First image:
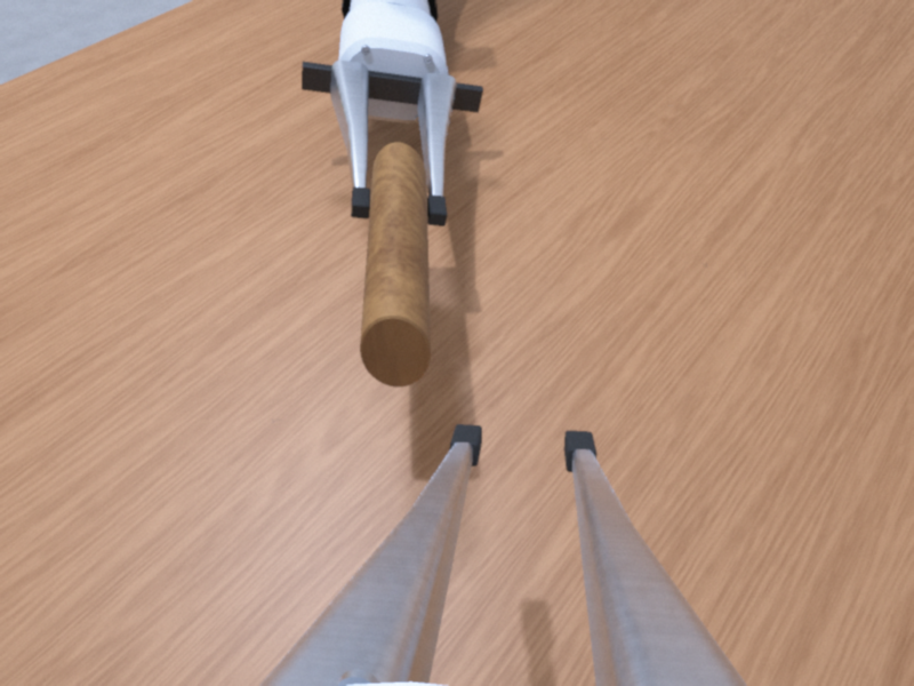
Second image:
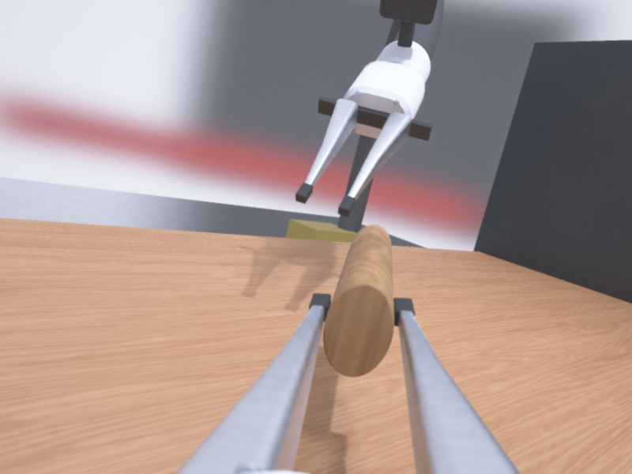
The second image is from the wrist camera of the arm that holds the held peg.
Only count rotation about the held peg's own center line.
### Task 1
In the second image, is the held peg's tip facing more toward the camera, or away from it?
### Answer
Away

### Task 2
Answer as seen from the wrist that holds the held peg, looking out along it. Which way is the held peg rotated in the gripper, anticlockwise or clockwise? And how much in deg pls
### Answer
Clockwise, 11°

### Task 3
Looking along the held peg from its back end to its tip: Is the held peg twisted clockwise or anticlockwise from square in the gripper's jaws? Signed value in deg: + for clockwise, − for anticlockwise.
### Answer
11

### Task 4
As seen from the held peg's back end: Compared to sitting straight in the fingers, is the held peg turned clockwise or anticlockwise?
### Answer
Clockwise
